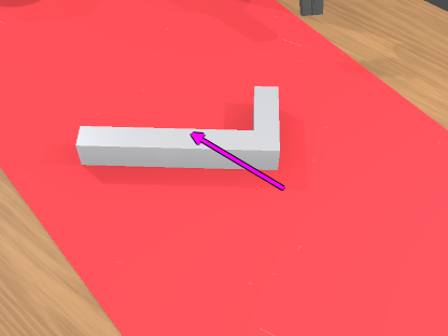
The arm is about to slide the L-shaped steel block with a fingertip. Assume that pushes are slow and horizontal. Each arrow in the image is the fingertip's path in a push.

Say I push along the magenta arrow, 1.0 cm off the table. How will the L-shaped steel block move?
It slides, and turns counterclockwise by about 20° (seen from above).
